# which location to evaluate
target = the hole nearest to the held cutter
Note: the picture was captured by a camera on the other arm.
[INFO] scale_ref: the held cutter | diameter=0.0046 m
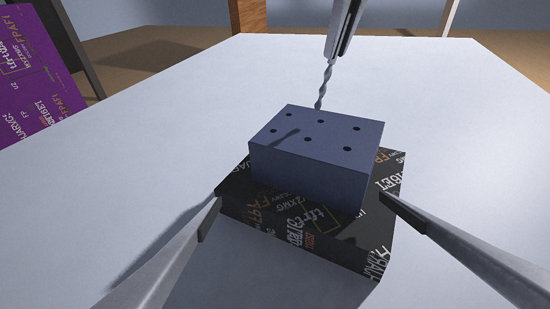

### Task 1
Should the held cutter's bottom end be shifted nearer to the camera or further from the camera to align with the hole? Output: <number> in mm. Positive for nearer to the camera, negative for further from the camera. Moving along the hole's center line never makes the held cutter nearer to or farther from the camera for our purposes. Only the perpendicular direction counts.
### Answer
-1
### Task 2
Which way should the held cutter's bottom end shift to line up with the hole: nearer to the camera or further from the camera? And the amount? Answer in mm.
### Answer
Further, 1 mm
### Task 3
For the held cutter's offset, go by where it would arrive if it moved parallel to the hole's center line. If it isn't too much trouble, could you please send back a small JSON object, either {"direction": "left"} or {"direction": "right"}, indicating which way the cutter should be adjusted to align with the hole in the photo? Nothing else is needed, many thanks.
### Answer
{"direction": "right"}
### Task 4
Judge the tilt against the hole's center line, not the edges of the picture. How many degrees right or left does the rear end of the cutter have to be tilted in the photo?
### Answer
11° left.
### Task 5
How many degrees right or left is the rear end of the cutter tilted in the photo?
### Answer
11° right.
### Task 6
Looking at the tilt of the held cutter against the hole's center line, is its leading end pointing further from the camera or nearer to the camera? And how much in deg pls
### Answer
Further, 9 deg
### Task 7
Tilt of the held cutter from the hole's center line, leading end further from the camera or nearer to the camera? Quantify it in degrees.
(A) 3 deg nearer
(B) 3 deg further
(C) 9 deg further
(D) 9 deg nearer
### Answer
C
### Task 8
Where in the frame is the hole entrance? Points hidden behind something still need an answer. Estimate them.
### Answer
(320, 121)
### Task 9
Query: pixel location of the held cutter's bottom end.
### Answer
(316, 109)
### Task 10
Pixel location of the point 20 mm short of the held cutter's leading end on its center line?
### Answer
(324, 83)
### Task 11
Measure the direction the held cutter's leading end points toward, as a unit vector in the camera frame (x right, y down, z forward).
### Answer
[-0.12, 0.68, 0.72]
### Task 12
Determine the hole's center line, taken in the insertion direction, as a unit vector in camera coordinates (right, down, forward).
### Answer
[0.04, 0.81, 0.59]
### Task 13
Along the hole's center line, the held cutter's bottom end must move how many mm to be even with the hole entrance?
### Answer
9 mm
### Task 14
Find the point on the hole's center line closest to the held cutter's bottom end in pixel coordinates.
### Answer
(321, 109)
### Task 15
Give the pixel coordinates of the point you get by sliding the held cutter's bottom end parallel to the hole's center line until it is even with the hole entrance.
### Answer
(315, 121)
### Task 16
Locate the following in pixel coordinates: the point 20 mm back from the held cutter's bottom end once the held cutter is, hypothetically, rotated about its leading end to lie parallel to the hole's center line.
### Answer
(318, 80)
